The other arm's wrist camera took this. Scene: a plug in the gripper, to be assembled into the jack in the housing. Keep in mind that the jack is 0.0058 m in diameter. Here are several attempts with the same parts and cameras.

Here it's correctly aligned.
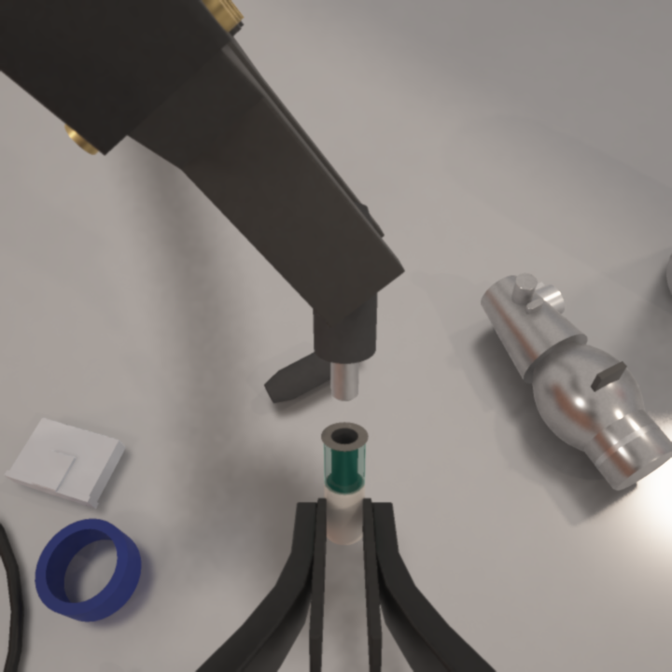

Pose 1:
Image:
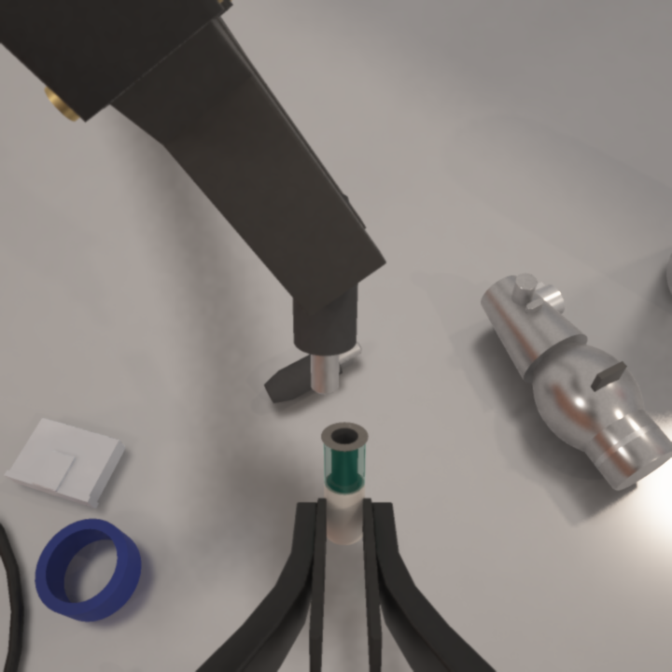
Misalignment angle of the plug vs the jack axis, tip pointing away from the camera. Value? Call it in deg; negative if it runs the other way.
0
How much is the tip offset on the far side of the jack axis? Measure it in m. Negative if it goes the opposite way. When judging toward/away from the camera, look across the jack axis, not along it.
0.000
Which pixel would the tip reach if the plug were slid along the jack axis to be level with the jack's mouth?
(325, 437)
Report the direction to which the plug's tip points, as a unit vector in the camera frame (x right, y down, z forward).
[-0.01, 0.89, 0.46]

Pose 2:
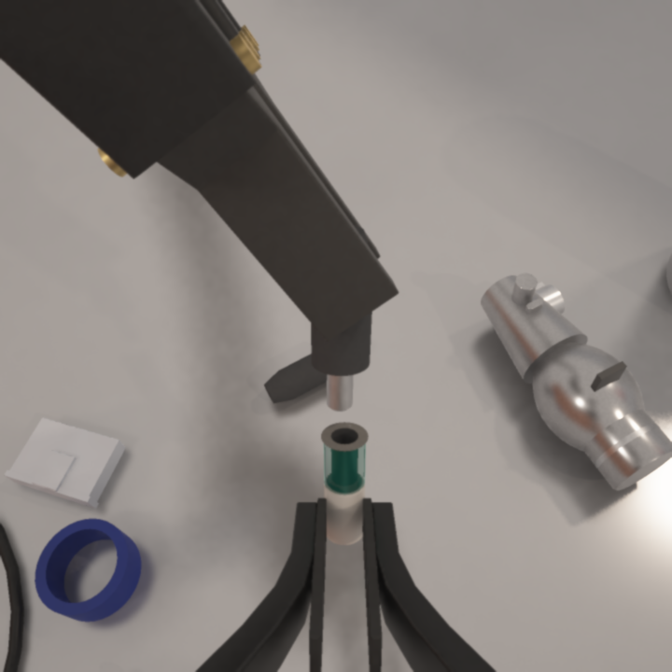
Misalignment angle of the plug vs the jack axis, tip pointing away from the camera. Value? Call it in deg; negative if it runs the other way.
-1
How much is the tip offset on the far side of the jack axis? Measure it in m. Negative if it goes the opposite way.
0.005
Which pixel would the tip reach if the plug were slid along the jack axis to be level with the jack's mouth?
(339, 422)
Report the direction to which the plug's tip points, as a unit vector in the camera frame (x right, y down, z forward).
[-0.02, 0.89, 0.45]

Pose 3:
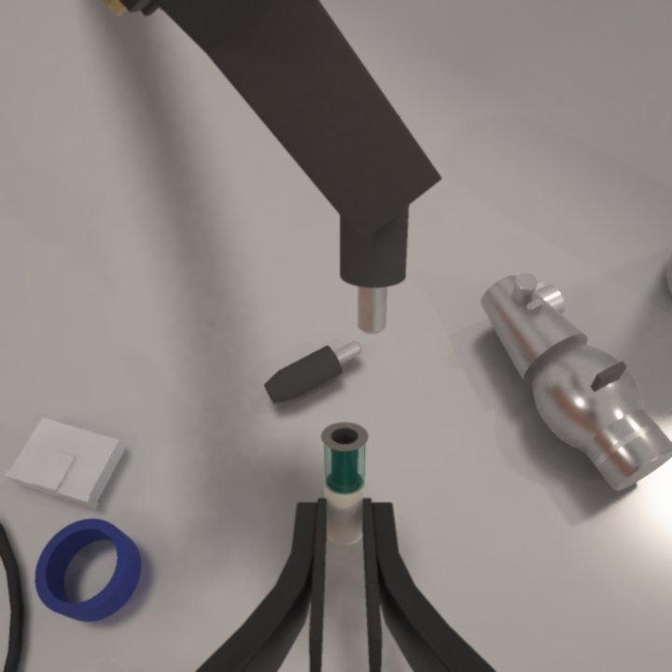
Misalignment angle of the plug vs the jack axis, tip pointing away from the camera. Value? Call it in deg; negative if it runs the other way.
-1
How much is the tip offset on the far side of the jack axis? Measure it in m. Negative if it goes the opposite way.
0.000
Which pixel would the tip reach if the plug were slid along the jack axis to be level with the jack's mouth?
(368, 435)
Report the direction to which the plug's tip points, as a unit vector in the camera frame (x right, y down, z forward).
[0.00, 0.89, 0.45]

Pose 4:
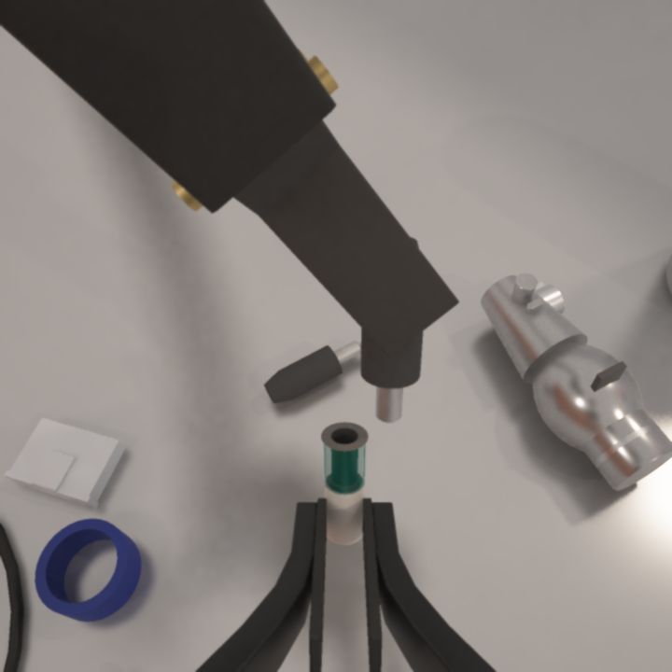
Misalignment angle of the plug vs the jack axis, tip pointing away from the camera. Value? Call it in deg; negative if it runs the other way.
0
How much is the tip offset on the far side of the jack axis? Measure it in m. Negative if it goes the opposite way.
0.003
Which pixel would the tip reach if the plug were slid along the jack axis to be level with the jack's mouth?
(387, 429)
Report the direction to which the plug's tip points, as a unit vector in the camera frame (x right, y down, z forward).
[0.00, 0.88, 0.47]

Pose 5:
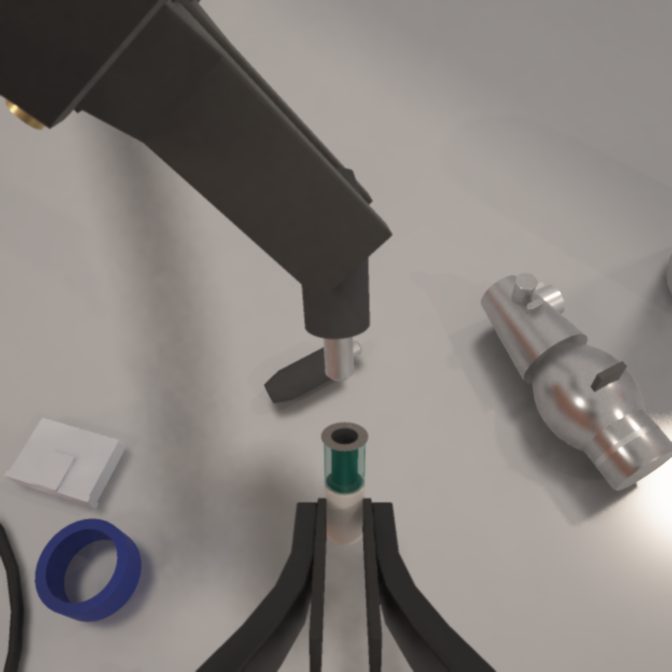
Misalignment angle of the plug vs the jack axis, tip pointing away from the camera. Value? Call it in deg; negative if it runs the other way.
-1
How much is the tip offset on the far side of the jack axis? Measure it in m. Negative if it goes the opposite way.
-0.003
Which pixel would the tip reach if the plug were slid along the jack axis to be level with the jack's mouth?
(340, 445)
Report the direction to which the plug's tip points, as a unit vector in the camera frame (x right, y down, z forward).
[0.04, 0.89, 0.45]

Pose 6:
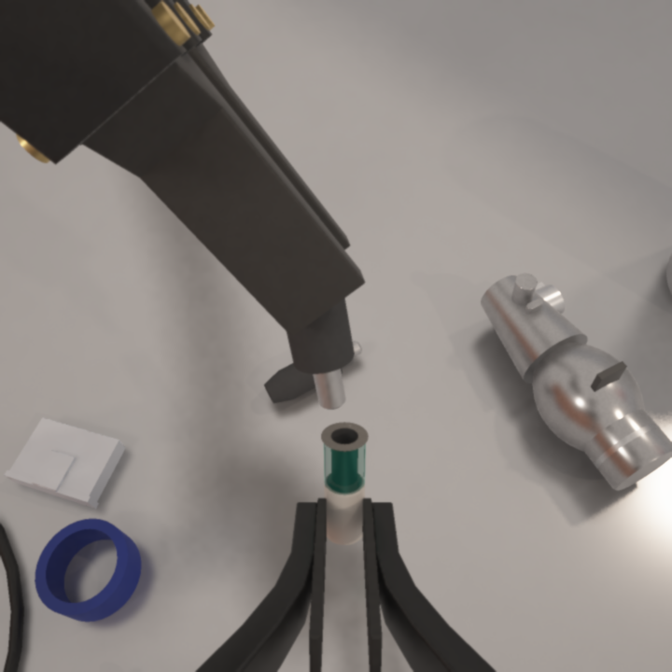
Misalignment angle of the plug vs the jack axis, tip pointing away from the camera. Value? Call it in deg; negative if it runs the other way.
0
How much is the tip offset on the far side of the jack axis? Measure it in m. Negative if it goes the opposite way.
0.000
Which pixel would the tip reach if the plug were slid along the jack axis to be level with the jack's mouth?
(333, 436)
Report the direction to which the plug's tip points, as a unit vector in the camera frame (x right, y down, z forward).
[0.16, 0.87, 0.46]

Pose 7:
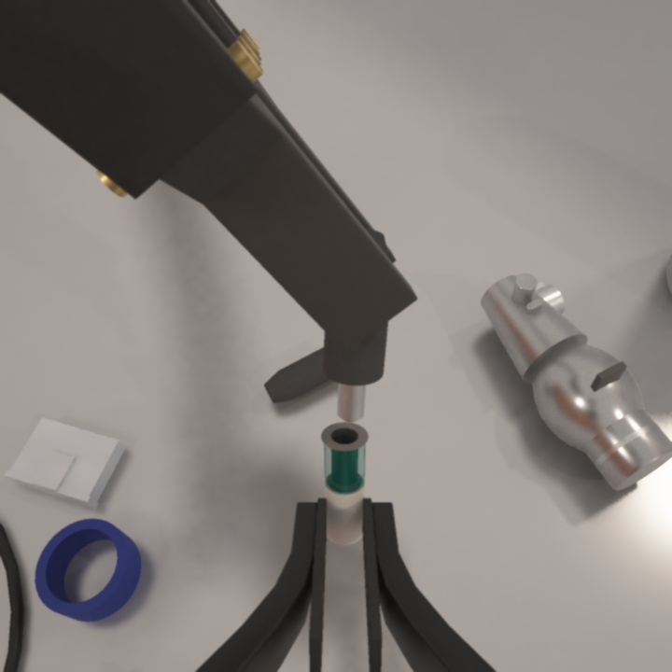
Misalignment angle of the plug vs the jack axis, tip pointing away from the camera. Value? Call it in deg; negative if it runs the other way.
-1
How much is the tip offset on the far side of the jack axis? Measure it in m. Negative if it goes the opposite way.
0.000
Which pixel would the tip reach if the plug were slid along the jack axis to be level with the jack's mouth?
(350, 435)
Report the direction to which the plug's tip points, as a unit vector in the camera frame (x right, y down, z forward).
[-0.05, 0.89, 0.44]
